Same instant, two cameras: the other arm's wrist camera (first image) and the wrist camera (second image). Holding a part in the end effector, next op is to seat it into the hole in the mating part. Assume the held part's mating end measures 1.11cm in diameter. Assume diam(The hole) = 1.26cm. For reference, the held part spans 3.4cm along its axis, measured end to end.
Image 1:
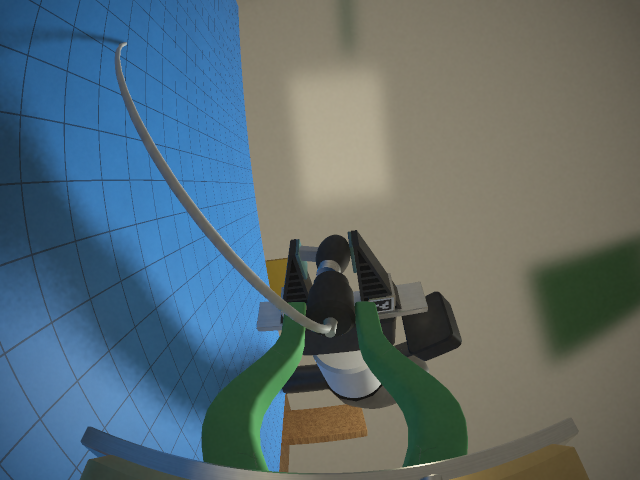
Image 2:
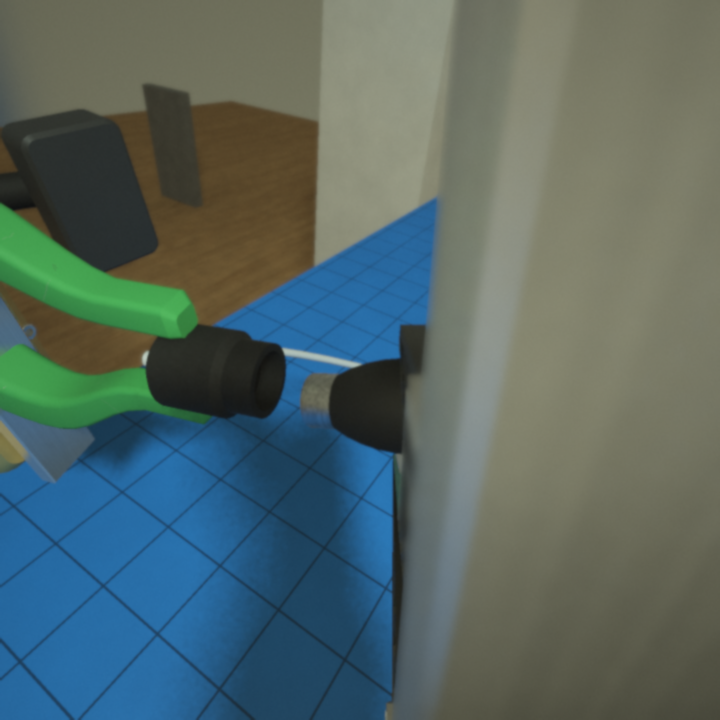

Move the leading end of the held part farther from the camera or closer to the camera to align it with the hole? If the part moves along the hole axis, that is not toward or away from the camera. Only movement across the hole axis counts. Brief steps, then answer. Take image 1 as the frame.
Image 1: tip at [327, 276], hole at [331, 285]
Image 2: tip at [311, 399], hole at [269, 380]
Let g be the gap along the axis, d the offset away from image 1's camera, and s the offset to the right in image 1
s ≈ -1.8 mm
In image 1 it looks 4.4 mm out along the axis: 0.57 g - 0.82 d - 0.01 s = 4.4
In image 2 it looks 8.9 mm out along the axis: 0.91 g - 0.28 d - 0.32 s = 8.9
Solving: g = 9.5 mm, d = 1.3 mm
Final answer: closer
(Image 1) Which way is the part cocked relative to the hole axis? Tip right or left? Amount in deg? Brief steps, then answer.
Tip at [327, 276]
30 mm back along its center line: [336, 246]
If it were straight, that would be at [328, 247]
The difference has a component of 7.3 px right
At about 1.78 px/mm, that's 7.3 / 1.78 = 4.1 mm
Its tail end leans asin(4.1 / 30) = 8° that way, so its tip points left
Final answer: left, 8°
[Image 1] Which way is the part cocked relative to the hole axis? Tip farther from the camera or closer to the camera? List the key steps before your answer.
Tip at [327, 276]
30 mm back along its center line: [336, 246]
If it were straight, that would be at [328, 247]
The difference has a component of 1.5 px closer to the camera
At about 1.58 px/mm, that's 1.5 / 1.58 = 0.9 mm
Its tail end leans asin(0.9 / 30) = 2° that way, so its tip points farther from the camera
Final answer: farther
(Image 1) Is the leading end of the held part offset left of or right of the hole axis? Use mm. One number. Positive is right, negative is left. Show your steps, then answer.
Tip at [327, 276], hole at [331, 285]
Gap along the axis ≈ 9.6 mm
Pushed straight in, it lands at [326, 288]
Its miss has a component of 4.2 px left
Scale that way ≈ 2.26 px/mm
Offset = 4.2 / 2.26 = 1.9 mm
Final answer: -1.9
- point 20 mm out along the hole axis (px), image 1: [331, 262]
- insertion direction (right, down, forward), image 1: [-0.05, 0.44, -0.90]
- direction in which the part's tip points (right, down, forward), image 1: [-0.18, 0.46, -0.87]
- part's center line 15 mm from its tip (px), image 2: [382, 404]
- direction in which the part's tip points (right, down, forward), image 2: [-0.95, -0.03, 0.32]
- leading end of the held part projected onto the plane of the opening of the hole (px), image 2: [268, 391]
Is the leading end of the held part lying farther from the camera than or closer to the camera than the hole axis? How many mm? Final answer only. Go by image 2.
farther, 0.5 mm
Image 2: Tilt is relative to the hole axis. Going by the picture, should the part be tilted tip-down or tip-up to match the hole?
tip-up
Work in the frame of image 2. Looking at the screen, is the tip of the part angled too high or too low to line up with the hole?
Too low
